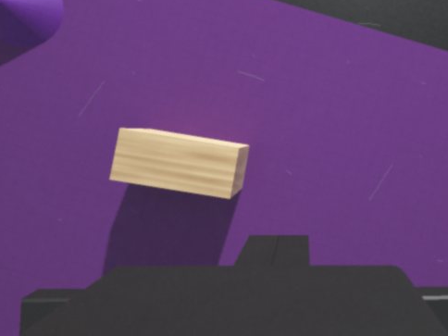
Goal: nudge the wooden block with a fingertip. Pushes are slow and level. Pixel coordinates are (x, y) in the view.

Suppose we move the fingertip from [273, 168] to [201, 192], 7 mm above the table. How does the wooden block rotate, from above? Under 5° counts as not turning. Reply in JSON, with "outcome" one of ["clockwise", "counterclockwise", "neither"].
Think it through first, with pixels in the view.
In the view, it goes mostly left.
The center of mass is at [186, 160]. Projected to the push's height, it's at [193, 159].
The push's line passes below the center of mass.
Pushing left, below the center of mass, turns it clockwise.
Answer: {"outcome": "clockwise"}
